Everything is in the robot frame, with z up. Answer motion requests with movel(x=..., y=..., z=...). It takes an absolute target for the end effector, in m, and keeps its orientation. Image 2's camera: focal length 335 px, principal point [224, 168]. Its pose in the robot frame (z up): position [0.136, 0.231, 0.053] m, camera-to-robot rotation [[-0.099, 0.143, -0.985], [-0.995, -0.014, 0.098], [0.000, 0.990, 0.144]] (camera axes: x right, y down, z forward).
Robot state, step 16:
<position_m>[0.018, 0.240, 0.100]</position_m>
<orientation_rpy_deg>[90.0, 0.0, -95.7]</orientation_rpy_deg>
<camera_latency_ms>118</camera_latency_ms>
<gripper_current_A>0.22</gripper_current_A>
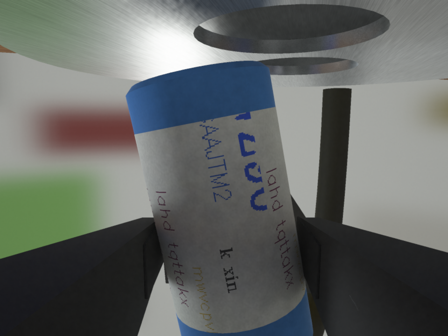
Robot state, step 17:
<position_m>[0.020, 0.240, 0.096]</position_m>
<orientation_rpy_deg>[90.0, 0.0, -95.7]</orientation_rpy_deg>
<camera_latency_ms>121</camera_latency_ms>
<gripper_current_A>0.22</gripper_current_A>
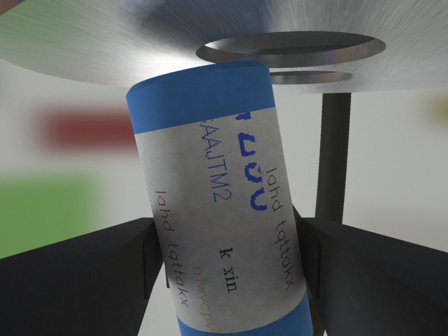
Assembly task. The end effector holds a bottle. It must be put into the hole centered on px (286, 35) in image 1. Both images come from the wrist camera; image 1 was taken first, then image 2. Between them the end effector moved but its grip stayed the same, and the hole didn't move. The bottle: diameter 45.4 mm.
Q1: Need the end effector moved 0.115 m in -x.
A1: movel(x=-0.095, y=0.240, z=0.096)
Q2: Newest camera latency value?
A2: 121 ms
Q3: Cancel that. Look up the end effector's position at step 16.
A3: [0.018, 0.240, 0.100]
